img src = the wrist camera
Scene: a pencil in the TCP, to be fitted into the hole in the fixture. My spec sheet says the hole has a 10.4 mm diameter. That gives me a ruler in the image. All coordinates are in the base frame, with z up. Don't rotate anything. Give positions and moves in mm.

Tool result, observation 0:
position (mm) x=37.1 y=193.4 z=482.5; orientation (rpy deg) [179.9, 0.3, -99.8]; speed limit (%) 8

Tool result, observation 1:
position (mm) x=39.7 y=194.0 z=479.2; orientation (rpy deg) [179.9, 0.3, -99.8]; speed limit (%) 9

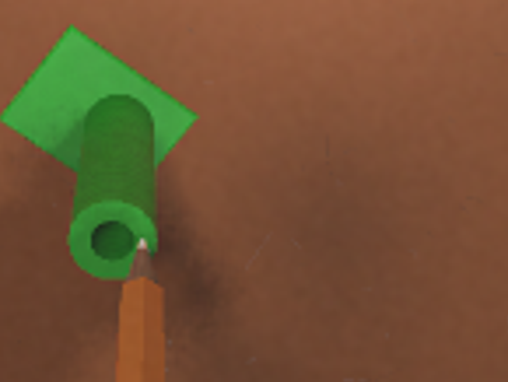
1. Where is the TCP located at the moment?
x=39.7 y=194.0 z=479.2
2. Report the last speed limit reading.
9%
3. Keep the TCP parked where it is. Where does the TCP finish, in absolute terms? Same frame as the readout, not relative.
x=39.7 y=194.0 z=479.2
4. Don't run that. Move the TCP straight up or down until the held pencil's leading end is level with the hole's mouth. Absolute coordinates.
x=39.7 y=194.0 z=477.6
